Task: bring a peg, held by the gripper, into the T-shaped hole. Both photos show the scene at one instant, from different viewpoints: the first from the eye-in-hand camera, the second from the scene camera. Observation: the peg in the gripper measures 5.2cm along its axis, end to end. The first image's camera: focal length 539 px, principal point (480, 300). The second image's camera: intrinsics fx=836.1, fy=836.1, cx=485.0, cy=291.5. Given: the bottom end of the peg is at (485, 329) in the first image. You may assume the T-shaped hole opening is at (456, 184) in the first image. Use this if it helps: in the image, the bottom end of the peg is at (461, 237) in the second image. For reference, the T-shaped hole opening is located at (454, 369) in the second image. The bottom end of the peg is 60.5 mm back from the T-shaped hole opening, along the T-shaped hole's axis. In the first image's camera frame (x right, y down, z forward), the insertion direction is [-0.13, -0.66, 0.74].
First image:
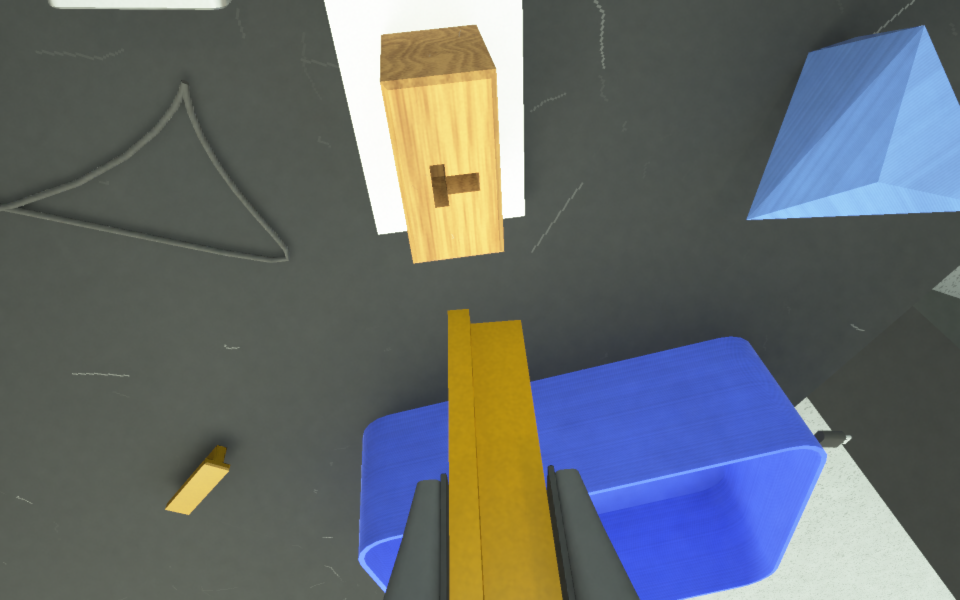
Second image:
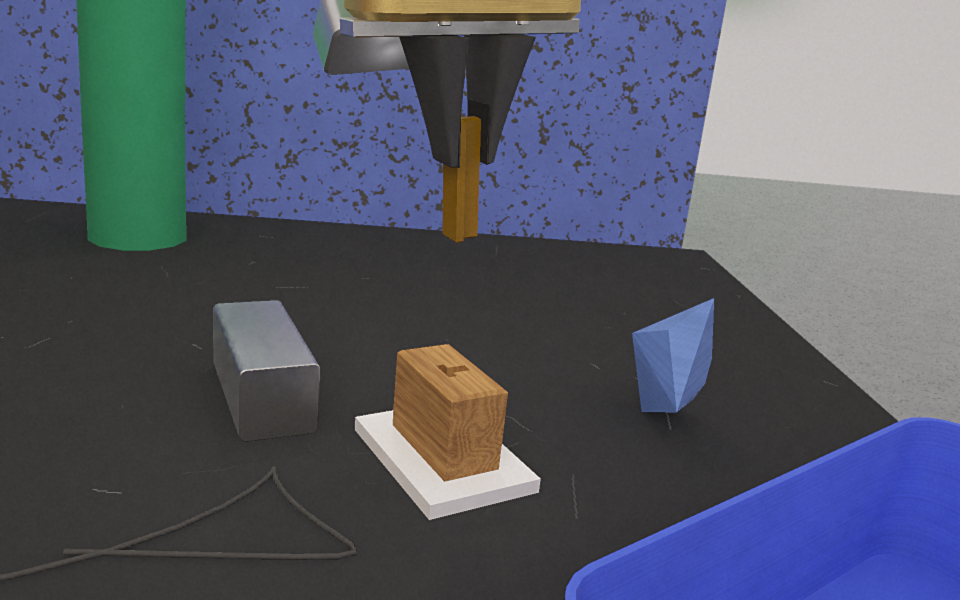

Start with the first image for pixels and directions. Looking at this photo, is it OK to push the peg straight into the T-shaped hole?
No. Tilt the peg's rear end 4.8° right, pivoting on its tip. Shift the peg 4 mm to the far side. Then push it straight in.
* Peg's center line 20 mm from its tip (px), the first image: (493, 422)
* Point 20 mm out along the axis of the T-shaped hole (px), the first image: (464, 225)
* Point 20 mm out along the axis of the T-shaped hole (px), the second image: (458, 328)
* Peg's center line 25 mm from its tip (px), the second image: (463, 181)
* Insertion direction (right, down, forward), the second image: [-0.10, 0.94, 0.32]
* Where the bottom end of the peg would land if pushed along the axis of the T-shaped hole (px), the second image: (450, 365)
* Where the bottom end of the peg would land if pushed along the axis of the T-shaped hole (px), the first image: (454, 169)
